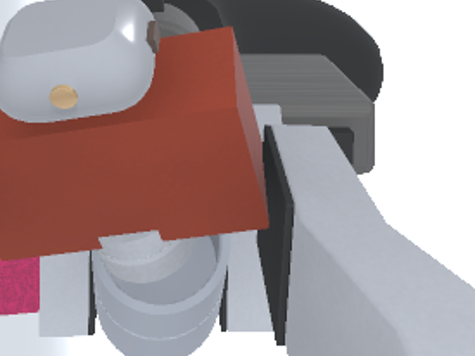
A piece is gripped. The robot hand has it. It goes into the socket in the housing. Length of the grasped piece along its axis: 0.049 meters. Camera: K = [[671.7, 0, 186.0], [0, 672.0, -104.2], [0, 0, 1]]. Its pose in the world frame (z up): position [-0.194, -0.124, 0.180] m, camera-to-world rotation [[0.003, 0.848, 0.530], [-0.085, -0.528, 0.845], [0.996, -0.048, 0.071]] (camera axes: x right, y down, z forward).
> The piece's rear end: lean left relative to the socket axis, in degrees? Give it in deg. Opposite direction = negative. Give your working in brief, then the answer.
Leading end at [150, 231]
30 mm back along its center line: [101, 115]
If it were straight, that would be at [153, 133]
The difference has a component of 54.4 px left
At about 6.6 px/mm, that's 54.4 / 6.6 = 8.2 mm
Its rear end leans asin(8.2 / 30) = 16° that way, so its leading end points right
Answer: 16
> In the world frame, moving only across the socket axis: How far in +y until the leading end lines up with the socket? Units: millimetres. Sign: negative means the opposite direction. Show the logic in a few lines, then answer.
Move right ≈ 2.0 mm, along [0.05, -0.09, 0.99]
Move away from the camera ≈ 1.6 mm, along [-0.10, 0.99, 0.09]
y: 2.0 × -0.09 + 1.6 × 0.99 = 1.4 mm
Answer: 1.4
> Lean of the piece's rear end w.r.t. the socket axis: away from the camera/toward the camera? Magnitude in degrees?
Away, 7°
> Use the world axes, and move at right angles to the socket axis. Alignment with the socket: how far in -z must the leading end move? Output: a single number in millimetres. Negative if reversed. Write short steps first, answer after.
Move right ≈ 2.0 mm, along [0.05, -0.09, 0.99]
Move away from the camera ≈ 1.6 mm, along [-0.10, 0.99, 0.09]
z: 2.0 × 0.99 + 1.6 × 0.09 = 2.1 mm
Answer: -2.1
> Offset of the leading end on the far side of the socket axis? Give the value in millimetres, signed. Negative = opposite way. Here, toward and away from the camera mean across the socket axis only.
-1.6
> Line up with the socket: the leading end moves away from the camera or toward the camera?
Away
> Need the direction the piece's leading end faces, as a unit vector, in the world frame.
[0.97, -0.05, 0.22]
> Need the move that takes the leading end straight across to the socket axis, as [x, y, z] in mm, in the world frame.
[0.0, 1.4, 2.1]
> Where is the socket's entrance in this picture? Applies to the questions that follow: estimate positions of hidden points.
[161, 238]
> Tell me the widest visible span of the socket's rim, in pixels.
120 px
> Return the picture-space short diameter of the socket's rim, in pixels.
117 px
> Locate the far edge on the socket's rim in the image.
[163, 182]
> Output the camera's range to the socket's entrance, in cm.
13.8 cm
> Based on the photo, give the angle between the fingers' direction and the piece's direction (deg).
69°
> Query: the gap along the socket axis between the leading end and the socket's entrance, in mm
5.4 mm
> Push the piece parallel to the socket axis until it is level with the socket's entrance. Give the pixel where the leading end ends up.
[149, 246]
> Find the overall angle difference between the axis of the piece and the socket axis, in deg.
18°
